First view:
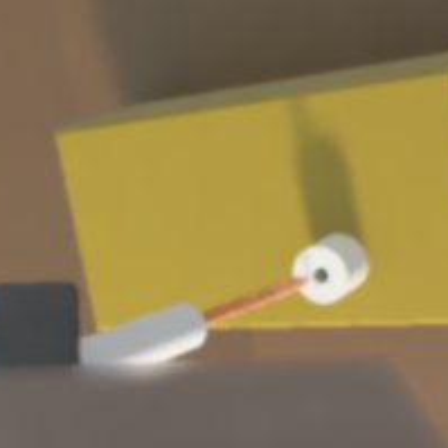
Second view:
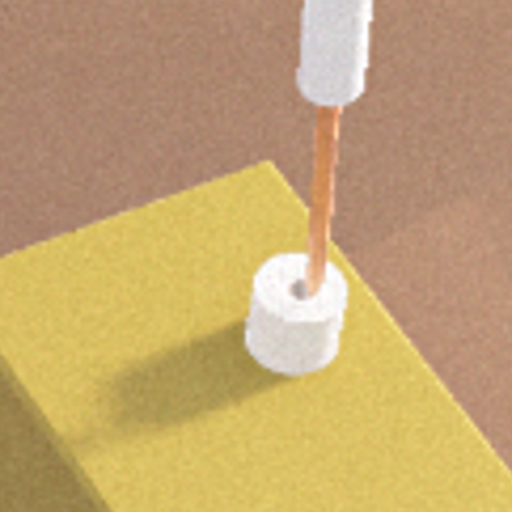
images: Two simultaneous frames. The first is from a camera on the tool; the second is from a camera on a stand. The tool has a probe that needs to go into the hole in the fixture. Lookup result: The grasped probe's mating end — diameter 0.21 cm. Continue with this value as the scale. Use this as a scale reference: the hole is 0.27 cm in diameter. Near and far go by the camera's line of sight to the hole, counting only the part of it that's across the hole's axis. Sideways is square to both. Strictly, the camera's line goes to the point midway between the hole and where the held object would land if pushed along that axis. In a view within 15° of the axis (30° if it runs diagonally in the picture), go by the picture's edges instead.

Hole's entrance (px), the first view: (320, 275)
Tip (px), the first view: (309, 278)
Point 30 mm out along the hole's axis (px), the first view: (225, 336)
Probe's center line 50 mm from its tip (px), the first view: (116, 352)
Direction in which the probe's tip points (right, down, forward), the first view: [0.63, -0.17, 0.75]
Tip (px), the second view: (313, 298)
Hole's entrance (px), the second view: (300, 288)
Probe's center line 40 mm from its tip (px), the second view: (334, 43)
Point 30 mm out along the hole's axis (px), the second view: (337, 81)
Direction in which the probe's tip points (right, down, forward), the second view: [0.10, 0.59, 0.80]
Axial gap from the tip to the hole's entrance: 0 mm
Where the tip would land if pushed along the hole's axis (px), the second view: (313, 299)
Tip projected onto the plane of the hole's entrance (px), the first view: (310, 278)

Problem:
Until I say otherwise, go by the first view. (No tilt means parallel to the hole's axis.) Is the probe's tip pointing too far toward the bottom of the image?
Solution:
Yes

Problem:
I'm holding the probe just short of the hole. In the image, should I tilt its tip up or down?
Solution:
Up

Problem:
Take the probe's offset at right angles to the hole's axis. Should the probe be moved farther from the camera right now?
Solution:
No

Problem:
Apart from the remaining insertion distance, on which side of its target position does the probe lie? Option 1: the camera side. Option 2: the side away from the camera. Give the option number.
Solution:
2

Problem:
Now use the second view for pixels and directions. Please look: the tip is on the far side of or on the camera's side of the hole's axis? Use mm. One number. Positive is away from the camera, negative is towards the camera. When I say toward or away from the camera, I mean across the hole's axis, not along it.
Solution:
-1
